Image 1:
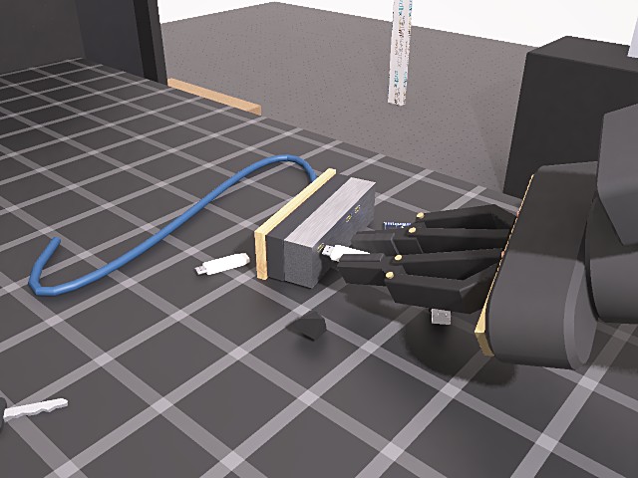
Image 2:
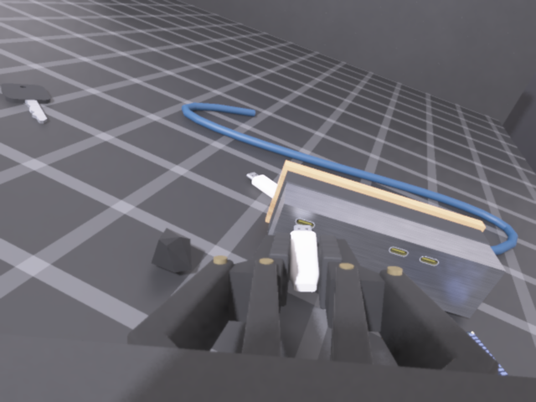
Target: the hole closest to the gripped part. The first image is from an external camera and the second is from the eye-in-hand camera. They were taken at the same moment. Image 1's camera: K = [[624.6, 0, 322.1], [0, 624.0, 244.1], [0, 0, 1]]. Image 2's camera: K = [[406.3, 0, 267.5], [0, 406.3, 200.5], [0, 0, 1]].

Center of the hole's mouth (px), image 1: x=320, y=247
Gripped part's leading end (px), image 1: x=324, y=249
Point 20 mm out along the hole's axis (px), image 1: x=346, y=254
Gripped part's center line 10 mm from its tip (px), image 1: x=337, y=253
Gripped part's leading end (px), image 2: x=302, y=226
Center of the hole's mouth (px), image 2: x=305, y=223
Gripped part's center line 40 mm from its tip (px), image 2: x=305, y=286
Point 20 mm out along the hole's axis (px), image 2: x=304, y=247
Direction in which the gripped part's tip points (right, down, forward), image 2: [0.05, -0.53, 0.84]
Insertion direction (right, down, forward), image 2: [0.10, -0.49, 0.87]
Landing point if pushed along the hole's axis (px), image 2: x=302, y=222
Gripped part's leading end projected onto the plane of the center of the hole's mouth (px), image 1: x=319, y=248
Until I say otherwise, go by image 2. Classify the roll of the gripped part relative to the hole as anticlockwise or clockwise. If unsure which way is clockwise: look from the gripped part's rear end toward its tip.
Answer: Anticlockwise
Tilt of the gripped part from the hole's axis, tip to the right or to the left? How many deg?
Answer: Left, 3°
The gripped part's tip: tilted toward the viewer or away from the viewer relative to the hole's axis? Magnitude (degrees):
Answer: Toward, 3°
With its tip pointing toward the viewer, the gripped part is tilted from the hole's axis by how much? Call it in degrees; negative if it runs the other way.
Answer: 3
